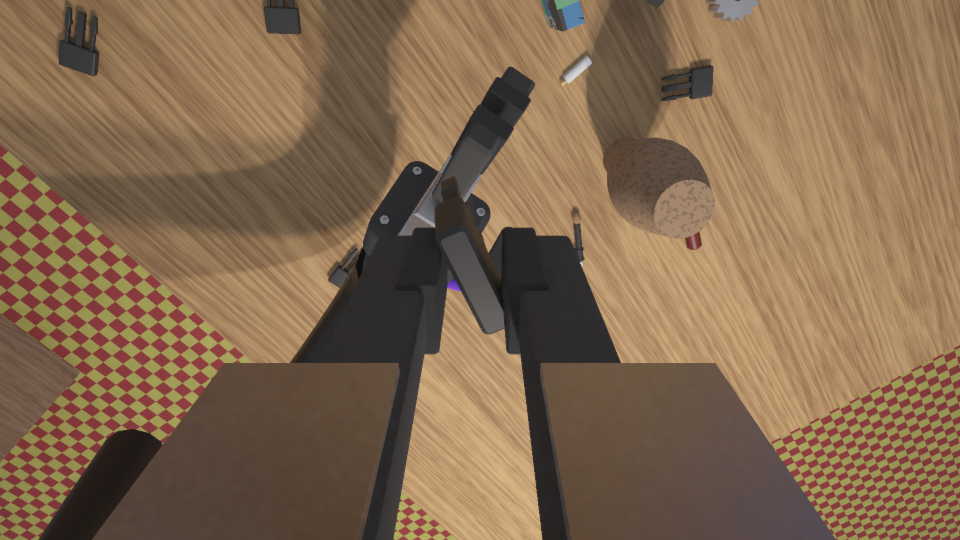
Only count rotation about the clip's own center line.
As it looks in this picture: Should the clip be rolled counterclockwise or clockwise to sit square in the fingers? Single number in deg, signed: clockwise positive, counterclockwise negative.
23
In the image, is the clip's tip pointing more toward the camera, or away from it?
away
